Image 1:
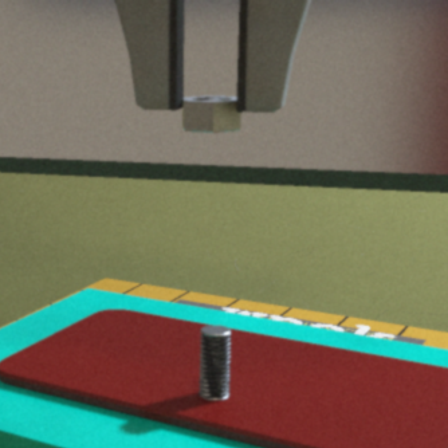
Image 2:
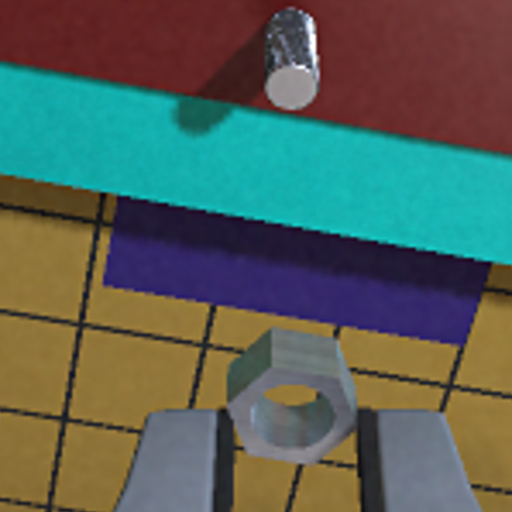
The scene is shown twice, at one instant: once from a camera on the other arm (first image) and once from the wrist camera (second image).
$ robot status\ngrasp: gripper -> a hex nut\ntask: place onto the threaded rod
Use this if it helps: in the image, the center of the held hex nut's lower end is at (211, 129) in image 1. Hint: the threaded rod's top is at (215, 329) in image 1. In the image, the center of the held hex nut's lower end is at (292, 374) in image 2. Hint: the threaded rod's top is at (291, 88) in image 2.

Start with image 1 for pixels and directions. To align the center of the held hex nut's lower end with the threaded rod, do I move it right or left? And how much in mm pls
1.6 mm right
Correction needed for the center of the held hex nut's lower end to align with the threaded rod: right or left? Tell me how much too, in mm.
1.6 mm right
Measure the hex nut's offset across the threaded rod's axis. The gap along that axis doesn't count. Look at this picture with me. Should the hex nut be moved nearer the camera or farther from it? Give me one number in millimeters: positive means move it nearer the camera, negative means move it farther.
-5.5 mm
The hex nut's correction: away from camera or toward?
Away from the camera.
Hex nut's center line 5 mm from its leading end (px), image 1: (211, 99)
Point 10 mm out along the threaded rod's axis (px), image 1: (216, 279)
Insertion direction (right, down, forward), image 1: [0.02, 0.95, 0.33]
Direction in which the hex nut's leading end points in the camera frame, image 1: [0.02, 0.95, 0.33]
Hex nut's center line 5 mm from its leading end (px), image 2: (292, 416)
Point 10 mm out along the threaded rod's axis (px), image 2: (292, 137)
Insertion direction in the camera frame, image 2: [0.03, -0.42, 0.91]
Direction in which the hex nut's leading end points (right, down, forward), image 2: [0.03, -0.42, 0.91]
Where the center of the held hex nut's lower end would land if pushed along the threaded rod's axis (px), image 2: (289, 133)
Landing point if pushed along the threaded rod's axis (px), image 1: (206, 339)
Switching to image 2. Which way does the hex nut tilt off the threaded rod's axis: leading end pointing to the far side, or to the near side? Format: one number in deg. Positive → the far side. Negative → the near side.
0
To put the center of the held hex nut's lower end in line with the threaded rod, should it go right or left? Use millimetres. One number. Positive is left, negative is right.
-0.3
